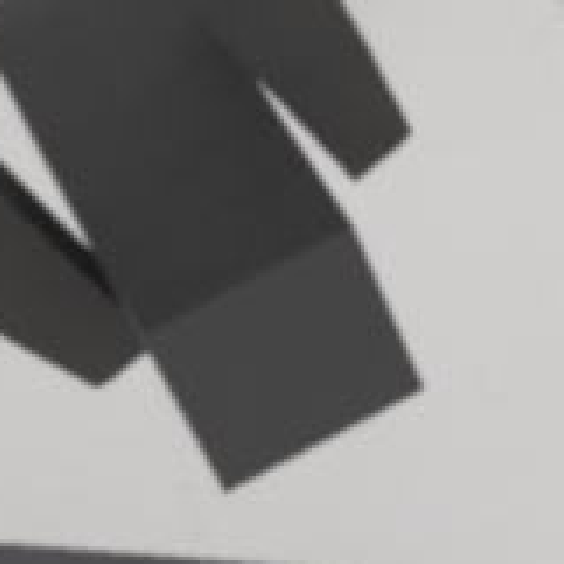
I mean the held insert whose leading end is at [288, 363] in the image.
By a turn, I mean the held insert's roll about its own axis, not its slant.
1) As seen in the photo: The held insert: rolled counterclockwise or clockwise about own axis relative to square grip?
Clockwise

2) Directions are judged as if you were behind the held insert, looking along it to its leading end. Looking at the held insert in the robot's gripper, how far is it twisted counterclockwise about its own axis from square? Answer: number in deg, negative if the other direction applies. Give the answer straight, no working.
+15.2

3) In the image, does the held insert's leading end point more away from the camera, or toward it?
Toward
